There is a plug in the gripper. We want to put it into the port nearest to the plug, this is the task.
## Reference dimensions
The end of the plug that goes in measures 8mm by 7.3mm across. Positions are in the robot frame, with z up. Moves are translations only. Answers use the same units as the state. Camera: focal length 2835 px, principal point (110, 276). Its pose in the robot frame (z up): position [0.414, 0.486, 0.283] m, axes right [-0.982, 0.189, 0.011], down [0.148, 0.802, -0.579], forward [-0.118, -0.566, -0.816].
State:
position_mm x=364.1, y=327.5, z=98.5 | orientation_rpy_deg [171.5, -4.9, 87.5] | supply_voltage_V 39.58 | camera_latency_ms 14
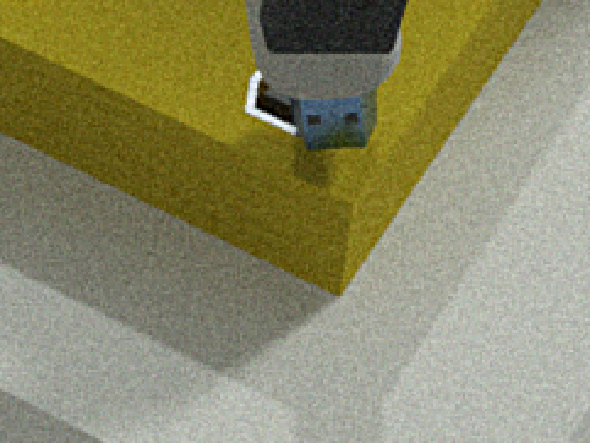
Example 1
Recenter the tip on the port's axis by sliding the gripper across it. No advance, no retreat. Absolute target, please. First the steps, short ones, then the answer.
Now at x=364.1, y=327.5, z=98.5
Move by x=2.1, y=-5.6, z=0.0
x: 364.1 + 2.1 = 366.2
y: 327.5 - 5.6 = 321.9
z: 98.5 + 0.0 = 98.5
Final answer: x=366.2, y=321.9, z=98.5

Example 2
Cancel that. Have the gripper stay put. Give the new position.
x=364.1, y=327.5, z=98.5
